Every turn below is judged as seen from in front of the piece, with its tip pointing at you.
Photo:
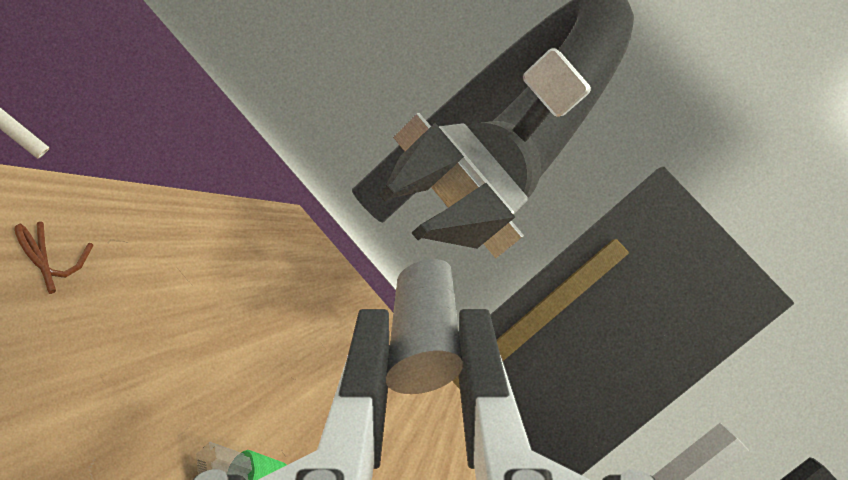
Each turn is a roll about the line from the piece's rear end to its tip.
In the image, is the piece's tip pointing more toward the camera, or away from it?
Away
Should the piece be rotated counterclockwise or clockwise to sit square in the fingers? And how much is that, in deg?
Counterclockwise, 19.1 deg
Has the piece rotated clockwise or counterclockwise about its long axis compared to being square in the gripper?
Clockwise
